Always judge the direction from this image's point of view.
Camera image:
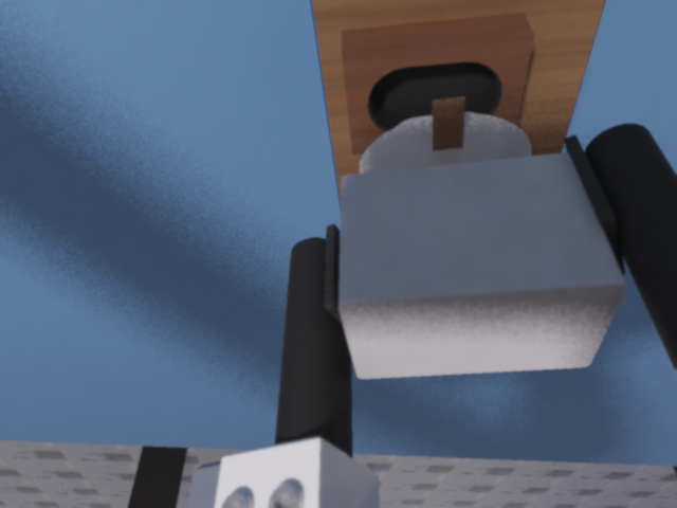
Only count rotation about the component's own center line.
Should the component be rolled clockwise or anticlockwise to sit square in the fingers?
anticlockwise
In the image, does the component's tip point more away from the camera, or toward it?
away
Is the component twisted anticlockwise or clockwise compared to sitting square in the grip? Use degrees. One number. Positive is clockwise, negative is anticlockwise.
20
